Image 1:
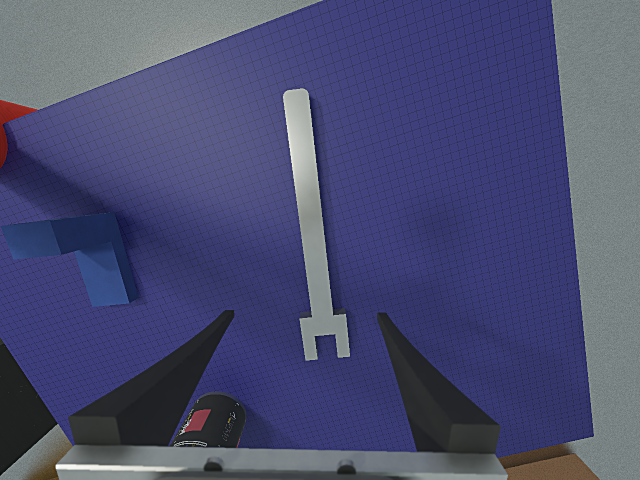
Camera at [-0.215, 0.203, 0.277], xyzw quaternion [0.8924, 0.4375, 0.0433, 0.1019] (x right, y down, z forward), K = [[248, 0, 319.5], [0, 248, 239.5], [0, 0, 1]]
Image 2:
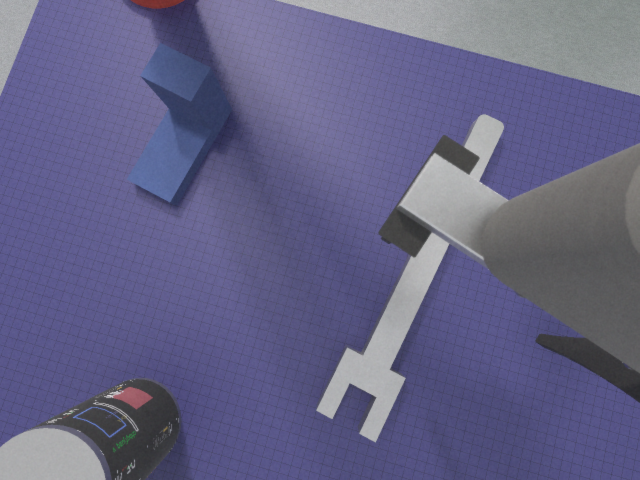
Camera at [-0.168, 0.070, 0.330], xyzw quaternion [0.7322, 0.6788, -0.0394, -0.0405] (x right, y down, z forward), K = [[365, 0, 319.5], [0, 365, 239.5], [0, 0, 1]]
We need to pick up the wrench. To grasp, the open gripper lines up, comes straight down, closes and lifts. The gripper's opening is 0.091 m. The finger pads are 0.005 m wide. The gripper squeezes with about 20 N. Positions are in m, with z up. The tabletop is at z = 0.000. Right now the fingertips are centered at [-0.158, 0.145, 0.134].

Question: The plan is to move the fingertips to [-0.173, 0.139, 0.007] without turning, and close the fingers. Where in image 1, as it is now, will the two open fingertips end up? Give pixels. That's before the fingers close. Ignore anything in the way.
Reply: [260, 249] and [341, 250]

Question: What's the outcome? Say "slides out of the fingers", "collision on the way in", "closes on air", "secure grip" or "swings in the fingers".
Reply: secure grip

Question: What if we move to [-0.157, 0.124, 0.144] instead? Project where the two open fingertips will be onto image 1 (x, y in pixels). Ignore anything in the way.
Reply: [204, 342] and [354, 344]

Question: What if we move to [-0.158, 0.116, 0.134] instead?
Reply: [201, 337] and [340, 339]

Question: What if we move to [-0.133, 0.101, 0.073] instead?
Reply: [240, 325] and [338, 327]

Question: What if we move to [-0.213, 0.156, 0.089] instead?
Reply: [216, 224] and [334, 225]
